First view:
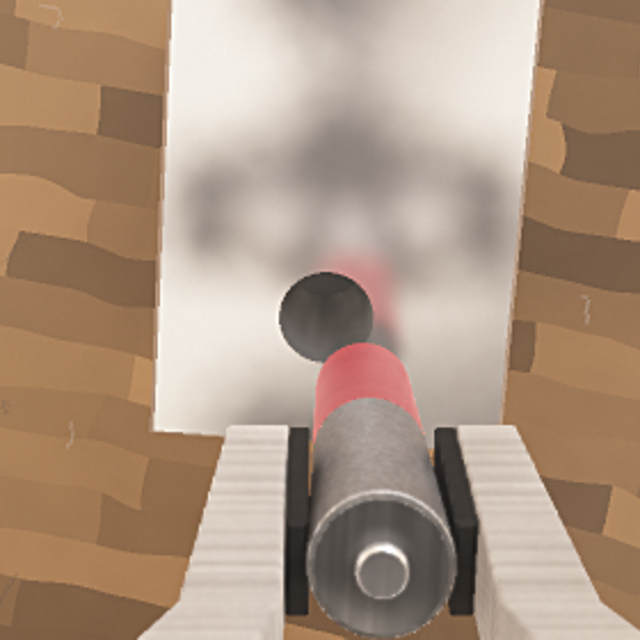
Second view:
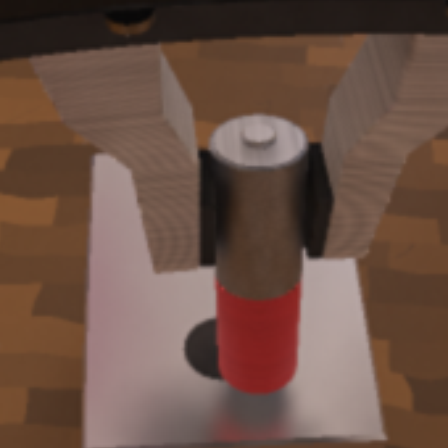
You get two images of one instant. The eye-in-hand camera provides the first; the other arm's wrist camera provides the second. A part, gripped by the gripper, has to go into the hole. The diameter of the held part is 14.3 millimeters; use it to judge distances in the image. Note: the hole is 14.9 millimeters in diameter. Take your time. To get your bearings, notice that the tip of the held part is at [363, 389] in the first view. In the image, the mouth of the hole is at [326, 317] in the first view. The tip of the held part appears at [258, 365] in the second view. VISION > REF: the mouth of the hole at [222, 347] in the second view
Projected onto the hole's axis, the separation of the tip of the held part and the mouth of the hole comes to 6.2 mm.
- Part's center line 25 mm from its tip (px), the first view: [370, 457]
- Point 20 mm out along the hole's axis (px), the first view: [326, 374]
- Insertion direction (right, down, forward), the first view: [0.00, -0.13, 0.99]
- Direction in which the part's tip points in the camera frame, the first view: [0.01, 0.00, 1.00]
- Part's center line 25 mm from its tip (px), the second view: [258, 265]
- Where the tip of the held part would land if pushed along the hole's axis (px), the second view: [257, 383]
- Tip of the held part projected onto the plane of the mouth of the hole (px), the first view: [361, 371]
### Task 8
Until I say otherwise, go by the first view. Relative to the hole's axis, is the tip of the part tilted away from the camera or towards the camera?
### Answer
Away
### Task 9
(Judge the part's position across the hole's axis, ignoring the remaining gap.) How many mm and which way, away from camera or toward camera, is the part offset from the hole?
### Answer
9 mm away from the camera.
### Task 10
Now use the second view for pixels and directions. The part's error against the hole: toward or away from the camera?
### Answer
Toward
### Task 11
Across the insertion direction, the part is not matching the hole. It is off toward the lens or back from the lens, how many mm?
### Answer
Toward the lens, 8 mm.
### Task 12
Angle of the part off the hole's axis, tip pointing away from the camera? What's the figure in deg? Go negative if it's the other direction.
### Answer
-7
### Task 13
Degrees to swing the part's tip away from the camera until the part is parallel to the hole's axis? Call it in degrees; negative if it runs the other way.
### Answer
7
